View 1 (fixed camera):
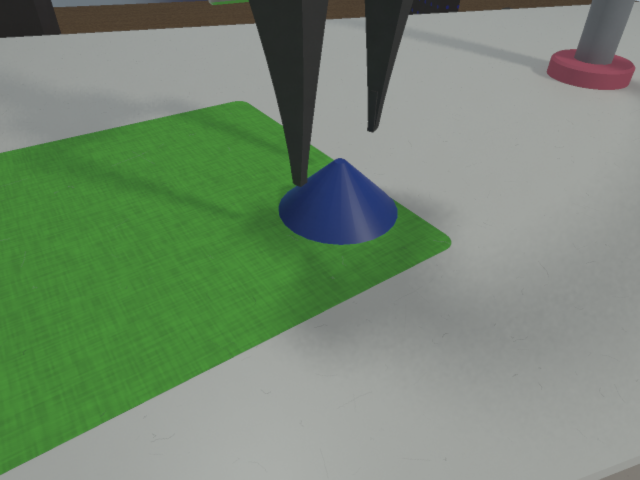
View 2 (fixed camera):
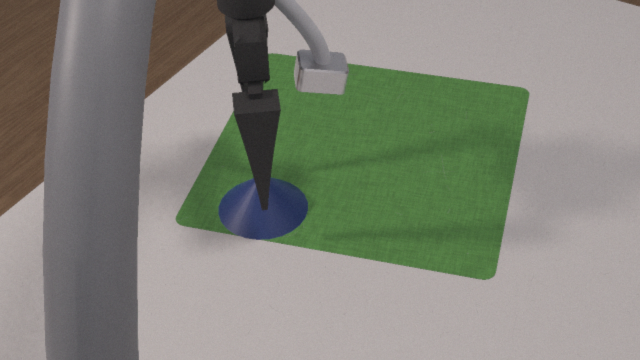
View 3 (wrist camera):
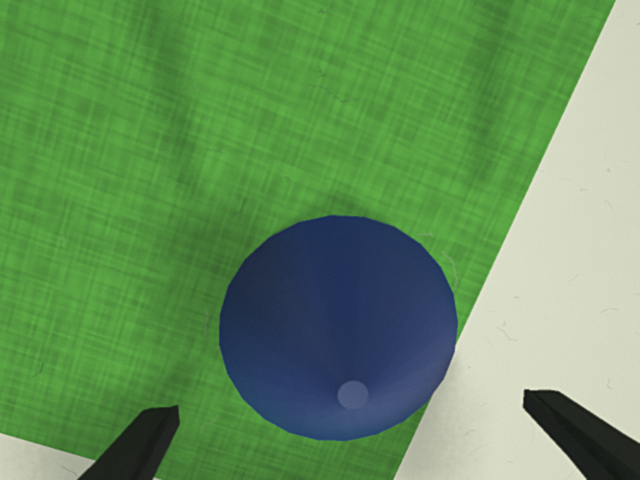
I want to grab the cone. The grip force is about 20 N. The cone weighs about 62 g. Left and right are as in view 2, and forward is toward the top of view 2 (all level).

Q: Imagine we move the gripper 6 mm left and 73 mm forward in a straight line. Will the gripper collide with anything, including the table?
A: No.
